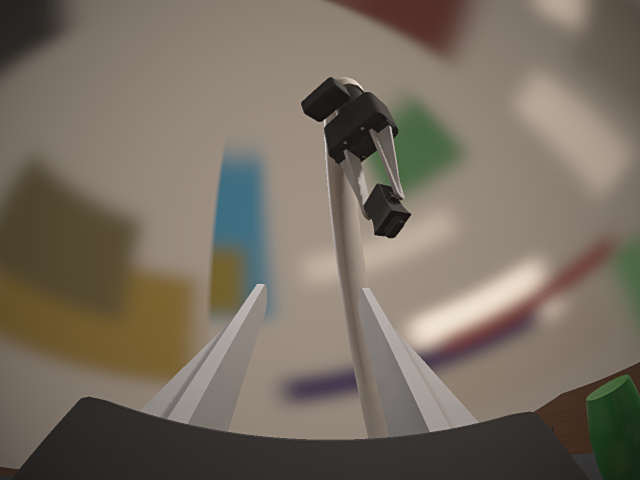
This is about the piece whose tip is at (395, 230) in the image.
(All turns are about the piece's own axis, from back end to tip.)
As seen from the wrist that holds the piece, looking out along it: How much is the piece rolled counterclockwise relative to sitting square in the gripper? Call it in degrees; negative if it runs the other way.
-21
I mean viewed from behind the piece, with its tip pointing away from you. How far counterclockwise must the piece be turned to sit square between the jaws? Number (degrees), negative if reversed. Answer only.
21
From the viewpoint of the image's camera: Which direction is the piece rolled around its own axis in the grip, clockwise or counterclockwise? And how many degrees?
21° counterclockwise
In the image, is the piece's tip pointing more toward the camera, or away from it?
toward
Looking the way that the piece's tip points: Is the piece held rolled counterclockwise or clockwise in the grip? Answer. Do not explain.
clockwise
